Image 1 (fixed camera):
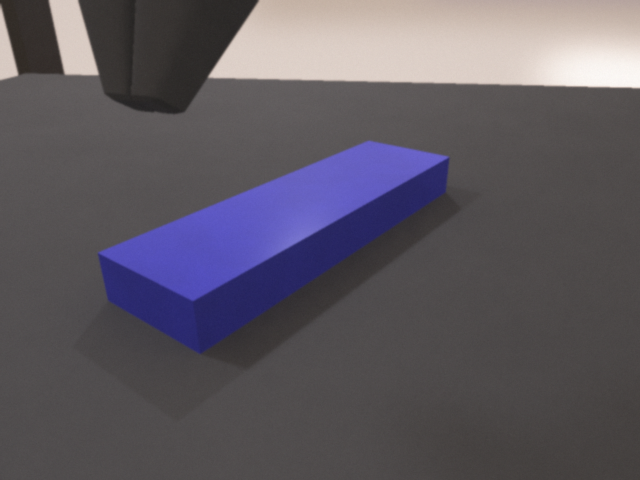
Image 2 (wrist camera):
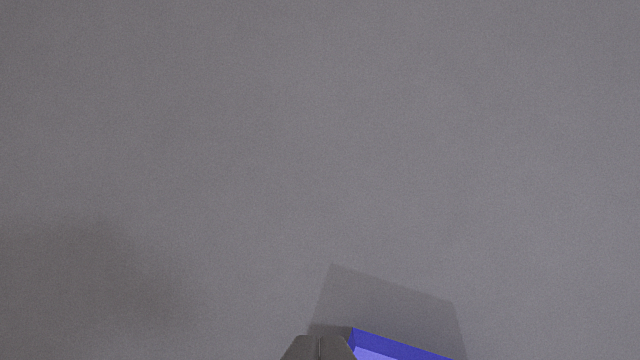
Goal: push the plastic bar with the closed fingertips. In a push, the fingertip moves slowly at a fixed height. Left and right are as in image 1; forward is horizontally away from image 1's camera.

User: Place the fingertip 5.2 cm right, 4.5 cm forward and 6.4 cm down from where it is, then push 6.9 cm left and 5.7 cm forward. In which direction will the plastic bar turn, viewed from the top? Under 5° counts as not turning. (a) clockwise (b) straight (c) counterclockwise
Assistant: a
